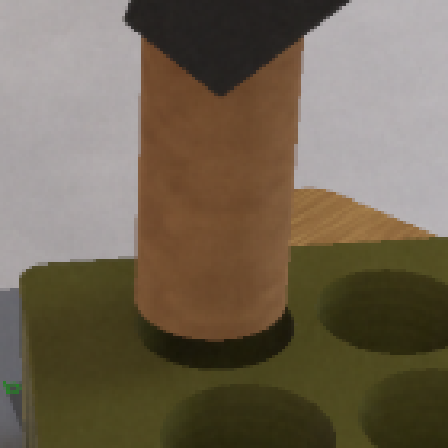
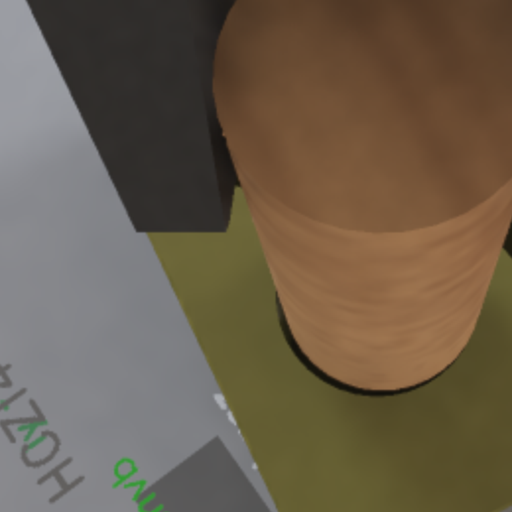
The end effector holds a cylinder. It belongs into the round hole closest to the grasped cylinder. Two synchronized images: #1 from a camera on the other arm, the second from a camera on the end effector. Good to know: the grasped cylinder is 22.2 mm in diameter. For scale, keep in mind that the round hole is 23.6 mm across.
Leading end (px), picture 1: (210, 297)
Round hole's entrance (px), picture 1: (215, 323)
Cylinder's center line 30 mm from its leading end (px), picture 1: (219, 114)
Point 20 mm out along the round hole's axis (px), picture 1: (218, 205)
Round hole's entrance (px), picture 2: (377, 293)
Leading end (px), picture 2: (382, 290)
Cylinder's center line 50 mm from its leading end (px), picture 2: (382, 124)
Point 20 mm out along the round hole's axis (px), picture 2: (377, 249)
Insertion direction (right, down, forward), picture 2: [-0.01, 0.35, 0.94]
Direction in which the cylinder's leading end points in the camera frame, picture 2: [0.00, 0.36, 0.93]
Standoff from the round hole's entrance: 5 mm
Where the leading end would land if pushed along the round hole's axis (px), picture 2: (381, 299)
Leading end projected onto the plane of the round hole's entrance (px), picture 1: (209, 324)

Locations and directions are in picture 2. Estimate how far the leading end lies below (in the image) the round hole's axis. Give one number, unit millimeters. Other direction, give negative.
1

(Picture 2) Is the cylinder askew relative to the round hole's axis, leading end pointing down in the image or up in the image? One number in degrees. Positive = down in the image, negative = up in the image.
1
